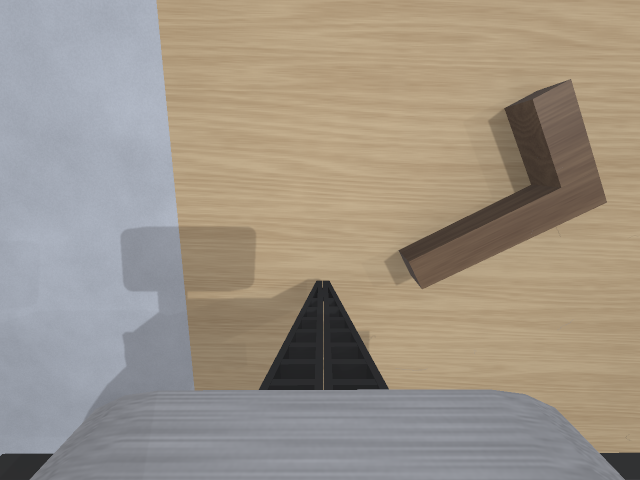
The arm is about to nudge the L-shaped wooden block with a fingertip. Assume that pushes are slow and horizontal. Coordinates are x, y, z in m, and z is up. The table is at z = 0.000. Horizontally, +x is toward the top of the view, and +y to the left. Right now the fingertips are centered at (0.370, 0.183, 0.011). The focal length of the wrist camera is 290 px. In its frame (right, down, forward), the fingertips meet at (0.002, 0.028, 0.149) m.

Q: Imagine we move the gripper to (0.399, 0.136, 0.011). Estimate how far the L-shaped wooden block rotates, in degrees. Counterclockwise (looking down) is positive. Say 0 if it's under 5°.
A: 0

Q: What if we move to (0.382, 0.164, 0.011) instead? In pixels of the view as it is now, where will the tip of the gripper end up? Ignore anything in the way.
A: (360, 271)
